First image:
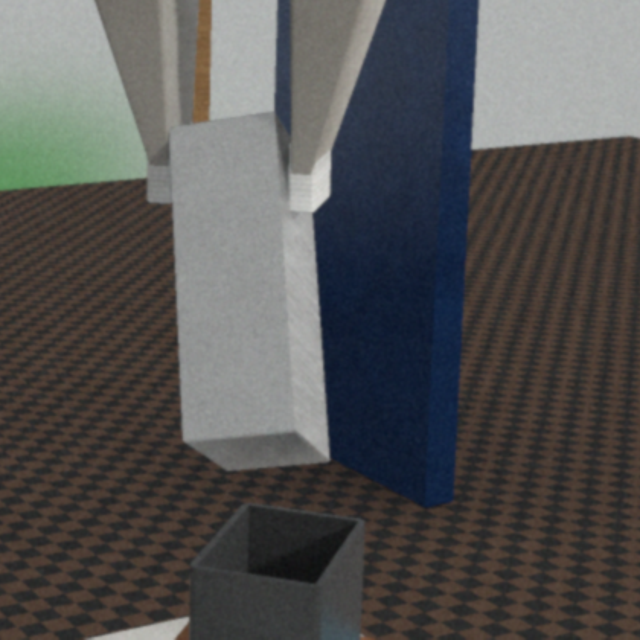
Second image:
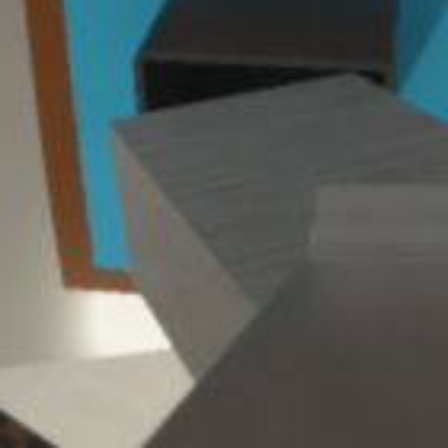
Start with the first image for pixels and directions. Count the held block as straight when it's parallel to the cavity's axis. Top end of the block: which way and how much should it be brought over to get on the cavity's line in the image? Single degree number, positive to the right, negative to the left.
5°

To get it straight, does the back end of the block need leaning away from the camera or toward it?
Toward the camera

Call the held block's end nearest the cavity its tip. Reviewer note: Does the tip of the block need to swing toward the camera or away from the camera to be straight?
The tip needs to swing 30° away from the camera.

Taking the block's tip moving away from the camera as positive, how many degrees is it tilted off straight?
-30°

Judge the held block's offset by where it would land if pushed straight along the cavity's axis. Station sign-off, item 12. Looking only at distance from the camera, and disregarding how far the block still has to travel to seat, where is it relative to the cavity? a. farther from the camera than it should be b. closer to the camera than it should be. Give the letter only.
a

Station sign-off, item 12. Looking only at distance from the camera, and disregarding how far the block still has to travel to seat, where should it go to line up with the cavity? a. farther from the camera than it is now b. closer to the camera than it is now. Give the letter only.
b

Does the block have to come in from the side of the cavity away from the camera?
Yes

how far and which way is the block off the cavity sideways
5.7 mm left
